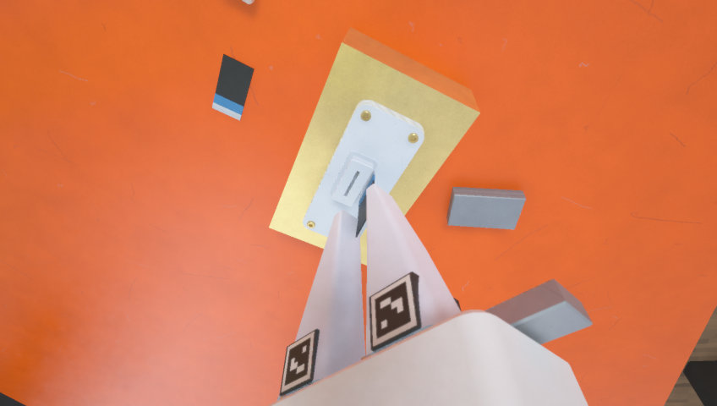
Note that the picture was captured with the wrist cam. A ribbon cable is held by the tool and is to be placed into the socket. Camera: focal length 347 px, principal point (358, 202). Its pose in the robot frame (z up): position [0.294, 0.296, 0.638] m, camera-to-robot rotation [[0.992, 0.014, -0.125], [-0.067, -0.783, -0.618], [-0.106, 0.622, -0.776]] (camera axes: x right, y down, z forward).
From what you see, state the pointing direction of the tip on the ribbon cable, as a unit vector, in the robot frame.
[-0.06, -0.12, -0.99]

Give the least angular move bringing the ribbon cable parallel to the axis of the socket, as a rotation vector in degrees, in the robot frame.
[7, -3, 0]

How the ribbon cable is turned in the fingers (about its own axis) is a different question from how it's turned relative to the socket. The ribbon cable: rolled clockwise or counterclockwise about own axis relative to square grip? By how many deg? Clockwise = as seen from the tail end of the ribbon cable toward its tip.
20 degrees counterclockwise

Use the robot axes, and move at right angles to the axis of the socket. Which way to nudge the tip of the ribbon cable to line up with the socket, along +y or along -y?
-y

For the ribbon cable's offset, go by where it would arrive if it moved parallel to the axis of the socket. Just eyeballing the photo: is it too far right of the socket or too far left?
It's too far right.

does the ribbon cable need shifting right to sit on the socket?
no

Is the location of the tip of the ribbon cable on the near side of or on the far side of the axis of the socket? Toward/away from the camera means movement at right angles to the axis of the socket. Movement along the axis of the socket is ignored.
Near side

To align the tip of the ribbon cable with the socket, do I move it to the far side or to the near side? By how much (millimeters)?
3 mm to the far side

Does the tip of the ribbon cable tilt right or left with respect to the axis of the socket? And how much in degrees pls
2 degrees left

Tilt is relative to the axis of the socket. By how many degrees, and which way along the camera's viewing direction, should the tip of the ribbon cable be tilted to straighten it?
8° toward the camera

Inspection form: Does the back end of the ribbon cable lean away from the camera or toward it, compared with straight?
The back end leans 8° toward the camera.
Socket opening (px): (351, 184)
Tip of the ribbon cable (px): (367, 184)
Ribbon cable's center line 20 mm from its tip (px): (365, 205)
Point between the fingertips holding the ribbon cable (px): (362, 205)
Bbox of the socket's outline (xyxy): [343, 171, 359, 197]
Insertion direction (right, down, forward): [0.11, -0.62, 0.78]
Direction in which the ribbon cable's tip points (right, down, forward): [0.06, -0.52, 0.85]
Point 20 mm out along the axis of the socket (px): (346, 208)
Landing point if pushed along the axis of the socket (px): (367, 183)
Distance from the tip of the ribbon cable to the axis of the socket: 9 mm
